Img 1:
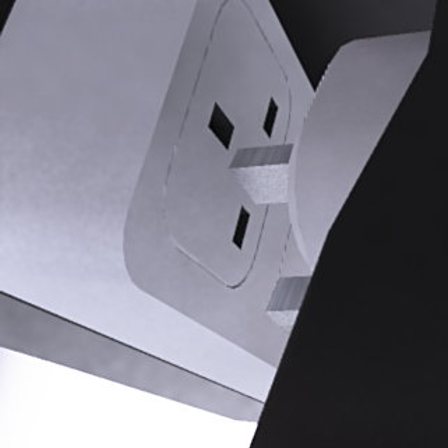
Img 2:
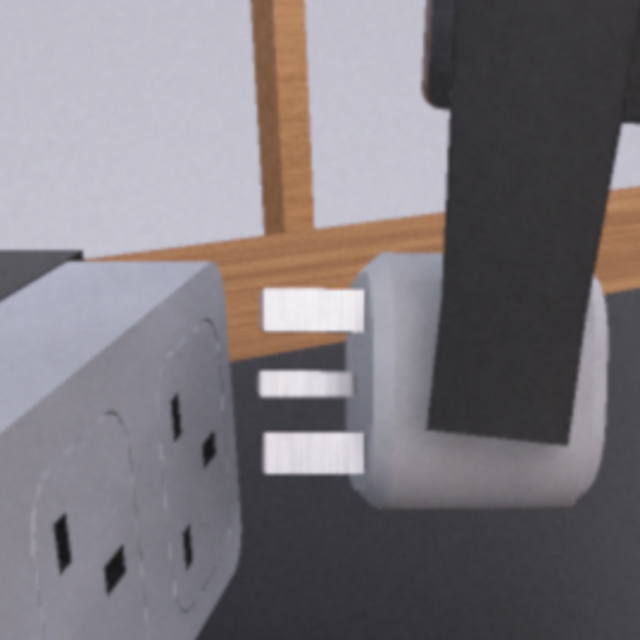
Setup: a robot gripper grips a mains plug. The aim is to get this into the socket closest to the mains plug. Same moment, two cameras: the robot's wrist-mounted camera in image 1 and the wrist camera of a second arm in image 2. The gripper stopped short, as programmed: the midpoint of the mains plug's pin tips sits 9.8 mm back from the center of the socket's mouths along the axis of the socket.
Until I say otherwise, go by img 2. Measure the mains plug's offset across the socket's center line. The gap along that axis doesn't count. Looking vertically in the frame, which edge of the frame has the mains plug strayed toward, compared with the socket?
The top edge
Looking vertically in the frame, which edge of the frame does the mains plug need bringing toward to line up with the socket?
The bottom edge
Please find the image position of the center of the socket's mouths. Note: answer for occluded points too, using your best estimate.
(197, 464)
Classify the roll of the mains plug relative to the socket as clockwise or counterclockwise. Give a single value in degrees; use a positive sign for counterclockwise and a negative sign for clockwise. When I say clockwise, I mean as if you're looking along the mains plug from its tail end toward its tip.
-17.3
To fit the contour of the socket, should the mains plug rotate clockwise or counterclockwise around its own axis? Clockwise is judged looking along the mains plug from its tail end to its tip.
Counterclockwise
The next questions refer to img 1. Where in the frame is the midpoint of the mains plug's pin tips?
(269, 208)
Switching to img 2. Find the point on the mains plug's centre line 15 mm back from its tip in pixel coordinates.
(349, 383)
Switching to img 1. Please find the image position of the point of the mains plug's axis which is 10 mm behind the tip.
(326, 204)
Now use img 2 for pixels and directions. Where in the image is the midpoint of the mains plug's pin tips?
(258, 383)
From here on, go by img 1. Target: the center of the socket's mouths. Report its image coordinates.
(238, 147)
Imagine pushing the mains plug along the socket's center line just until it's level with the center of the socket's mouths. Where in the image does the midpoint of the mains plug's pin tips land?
(206, 202)
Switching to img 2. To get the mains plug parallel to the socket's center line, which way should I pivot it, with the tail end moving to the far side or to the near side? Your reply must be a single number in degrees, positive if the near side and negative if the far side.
+15.9
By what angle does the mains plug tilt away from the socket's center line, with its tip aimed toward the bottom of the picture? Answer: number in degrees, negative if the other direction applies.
+1.1
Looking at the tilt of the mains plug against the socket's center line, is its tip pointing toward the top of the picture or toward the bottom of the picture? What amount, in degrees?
1.1° down
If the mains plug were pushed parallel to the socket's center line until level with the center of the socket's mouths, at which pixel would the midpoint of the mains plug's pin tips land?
(200, 382)
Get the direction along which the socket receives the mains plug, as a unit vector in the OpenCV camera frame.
[-0.99, -0.04, 0.17]
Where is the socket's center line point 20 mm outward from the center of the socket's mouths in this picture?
(316, 466)
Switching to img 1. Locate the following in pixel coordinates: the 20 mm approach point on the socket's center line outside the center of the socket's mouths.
(355, 159)
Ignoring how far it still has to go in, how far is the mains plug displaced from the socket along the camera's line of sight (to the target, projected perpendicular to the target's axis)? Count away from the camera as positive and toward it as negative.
-9.6 mm
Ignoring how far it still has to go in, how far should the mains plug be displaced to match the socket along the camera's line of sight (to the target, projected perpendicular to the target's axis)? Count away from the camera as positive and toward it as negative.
+9.6 mm
